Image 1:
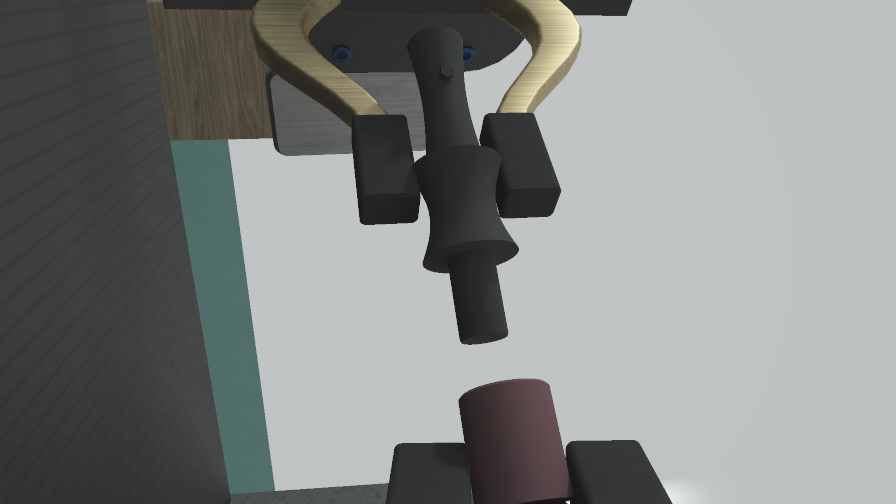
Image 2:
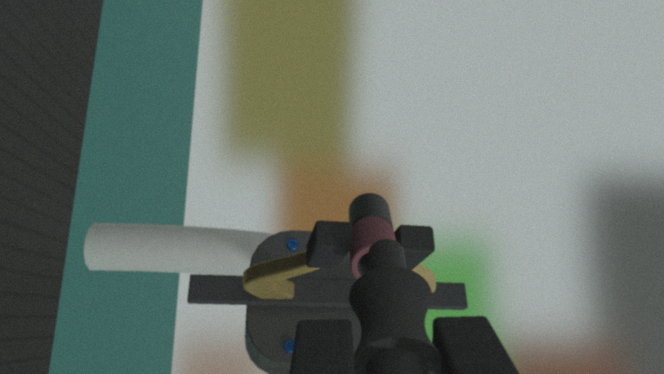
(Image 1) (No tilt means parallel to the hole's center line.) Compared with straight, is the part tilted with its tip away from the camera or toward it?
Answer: It's tilted with its tip away from the camera.

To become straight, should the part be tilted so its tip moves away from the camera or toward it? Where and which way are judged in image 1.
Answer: It should be tilted so its tip moves toward the camera.

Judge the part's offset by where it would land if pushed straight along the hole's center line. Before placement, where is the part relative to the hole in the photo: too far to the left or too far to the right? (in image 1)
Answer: It's too far to the left.

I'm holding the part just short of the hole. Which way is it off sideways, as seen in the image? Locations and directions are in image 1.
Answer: Left.

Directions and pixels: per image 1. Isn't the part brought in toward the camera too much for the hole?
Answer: No

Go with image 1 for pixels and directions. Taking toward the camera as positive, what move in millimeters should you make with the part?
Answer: 12.1 mm
